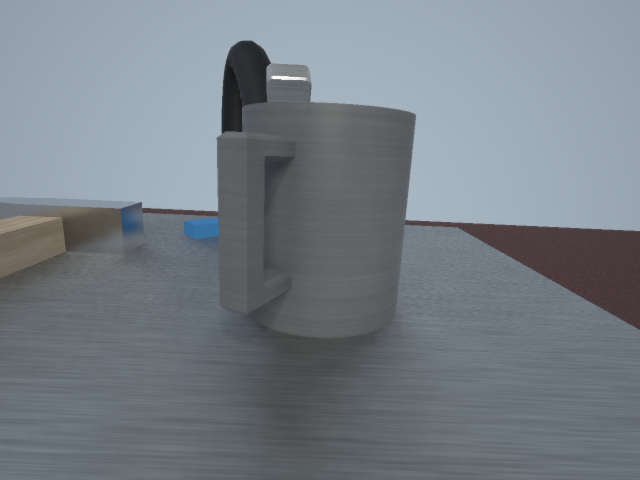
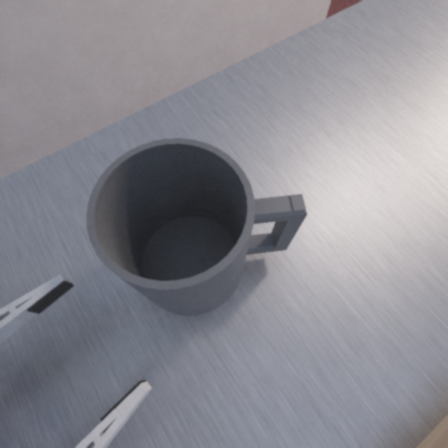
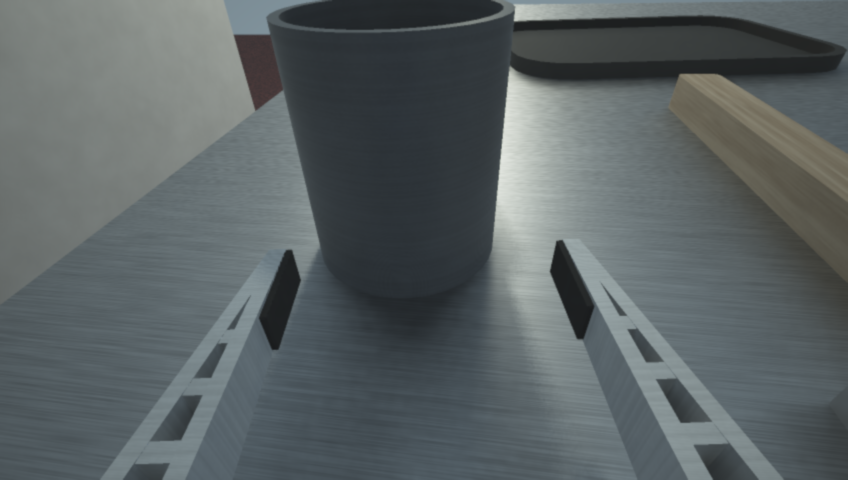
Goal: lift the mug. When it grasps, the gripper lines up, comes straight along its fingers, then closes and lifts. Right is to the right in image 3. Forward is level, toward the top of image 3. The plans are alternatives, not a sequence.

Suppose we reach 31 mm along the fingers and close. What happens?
A finger catches its edge, and pushes it aside.

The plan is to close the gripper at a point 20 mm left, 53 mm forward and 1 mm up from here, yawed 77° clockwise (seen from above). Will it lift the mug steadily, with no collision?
No
